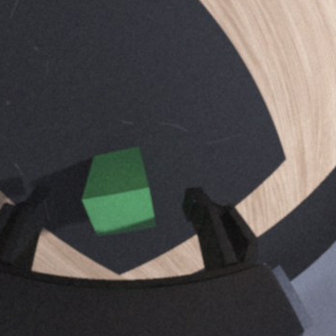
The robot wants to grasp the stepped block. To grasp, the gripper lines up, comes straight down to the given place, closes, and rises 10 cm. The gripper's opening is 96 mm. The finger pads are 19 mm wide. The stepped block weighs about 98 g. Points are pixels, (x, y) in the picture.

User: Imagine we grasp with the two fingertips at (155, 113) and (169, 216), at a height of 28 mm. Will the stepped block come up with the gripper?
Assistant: No
